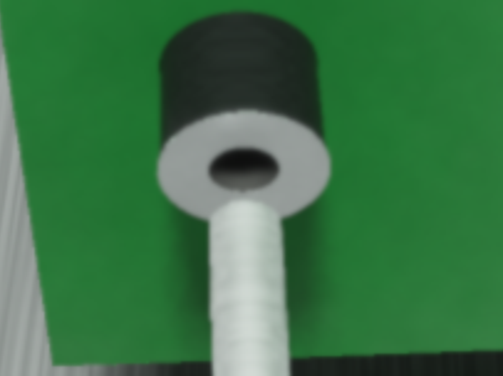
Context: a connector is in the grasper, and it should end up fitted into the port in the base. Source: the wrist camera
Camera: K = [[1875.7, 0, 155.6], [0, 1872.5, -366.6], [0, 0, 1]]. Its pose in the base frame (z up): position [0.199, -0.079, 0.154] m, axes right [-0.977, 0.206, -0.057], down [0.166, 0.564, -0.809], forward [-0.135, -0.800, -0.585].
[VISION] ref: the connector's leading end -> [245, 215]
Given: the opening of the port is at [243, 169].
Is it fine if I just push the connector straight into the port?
Yes. It's lined up and straight, so slide it straight in.
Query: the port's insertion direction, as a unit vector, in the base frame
[-0.20, -0.98, 0.00]
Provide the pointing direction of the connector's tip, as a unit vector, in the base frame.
[-0.21, -0.98, 0.00]
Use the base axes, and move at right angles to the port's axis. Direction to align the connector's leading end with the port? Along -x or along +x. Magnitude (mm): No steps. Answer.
0.1 mm -x
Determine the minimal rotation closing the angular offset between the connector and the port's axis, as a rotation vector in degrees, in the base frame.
[0, 0, 1]
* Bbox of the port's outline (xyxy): [208, 146, 279, 192]
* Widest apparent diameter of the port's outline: 72 px
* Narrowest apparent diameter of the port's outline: 46 px
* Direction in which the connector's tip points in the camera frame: [0.00, -0.59, 0.81]
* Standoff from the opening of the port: 3.2 mm
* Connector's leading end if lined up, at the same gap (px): [246, 215]
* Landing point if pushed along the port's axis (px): [242, 169]
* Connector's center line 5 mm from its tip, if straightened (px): [249, 291]
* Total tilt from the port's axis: 1 deg
